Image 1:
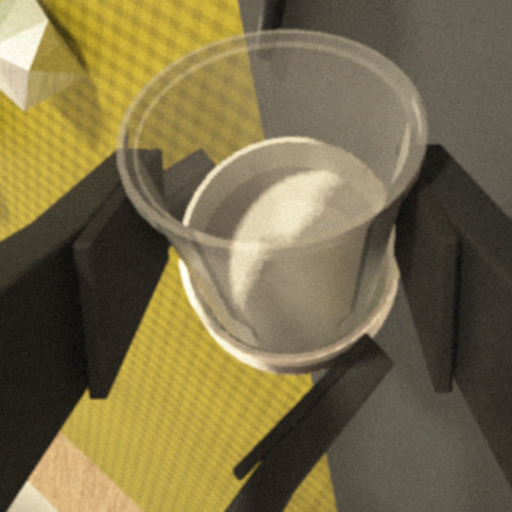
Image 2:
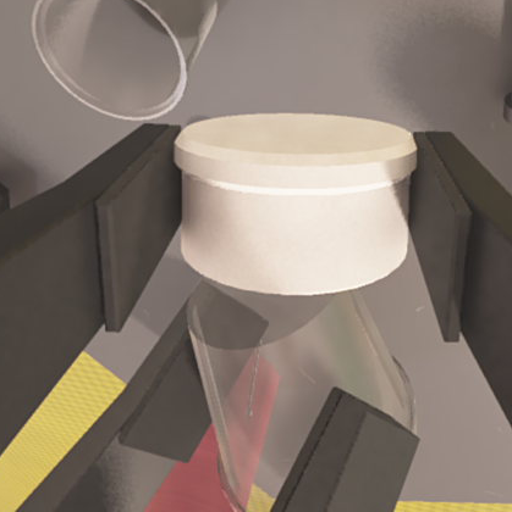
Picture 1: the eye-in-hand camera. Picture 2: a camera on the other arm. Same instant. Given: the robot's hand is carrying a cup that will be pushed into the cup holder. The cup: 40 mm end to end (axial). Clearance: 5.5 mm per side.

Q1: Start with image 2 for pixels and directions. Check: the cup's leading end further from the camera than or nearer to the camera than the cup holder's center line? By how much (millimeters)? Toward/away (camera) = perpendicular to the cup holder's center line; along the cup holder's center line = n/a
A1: nearer, 4.0 mm
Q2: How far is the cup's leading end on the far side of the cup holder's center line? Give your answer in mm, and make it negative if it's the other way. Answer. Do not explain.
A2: -4.0
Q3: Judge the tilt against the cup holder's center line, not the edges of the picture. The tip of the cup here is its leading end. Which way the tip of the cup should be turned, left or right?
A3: It should be turned to the right.
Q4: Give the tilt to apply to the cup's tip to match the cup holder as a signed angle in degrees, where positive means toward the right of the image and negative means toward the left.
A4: +17.6°
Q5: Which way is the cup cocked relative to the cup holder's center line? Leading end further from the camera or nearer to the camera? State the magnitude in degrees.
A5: nearer, 12.4 degrees
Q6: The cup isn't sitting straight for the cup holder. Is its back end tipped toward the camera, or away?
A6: Away
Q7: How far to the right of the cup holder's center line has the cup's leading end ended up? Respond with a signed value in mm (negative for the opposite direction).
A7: -6.1
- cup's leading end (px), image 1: (290, 267)
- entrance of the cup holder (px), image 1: (290, 239)
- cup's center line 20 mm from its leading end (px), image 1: (282, 202)
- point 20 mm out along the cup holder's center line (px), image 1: (284, 212)
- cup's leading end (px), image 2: (265, 282)
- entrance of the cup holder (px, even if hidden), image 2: (295, 240)
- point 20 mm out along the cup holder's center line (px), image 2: (293, 330)
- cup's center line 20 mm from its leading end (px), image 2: (292, 355)
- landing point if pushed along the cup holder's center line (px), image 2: (266, 248)
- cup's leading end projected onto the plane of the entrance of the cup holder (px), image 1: (292, 274)
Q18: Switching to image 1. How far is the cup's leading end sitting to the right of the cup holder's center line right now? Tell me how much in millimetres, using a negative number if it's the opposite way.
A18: 0.7
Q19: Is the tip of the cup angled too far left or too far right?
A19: Too far right
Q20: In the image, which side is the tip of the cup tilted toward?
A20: Right
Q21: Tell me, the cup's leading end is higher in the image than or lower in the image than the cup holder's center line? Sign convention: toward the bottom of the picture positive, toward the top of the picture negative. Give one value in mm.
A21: 7.2
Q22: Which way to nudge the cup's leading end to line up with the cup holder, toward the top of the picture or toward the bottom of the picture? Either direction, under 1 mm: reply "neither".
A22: up
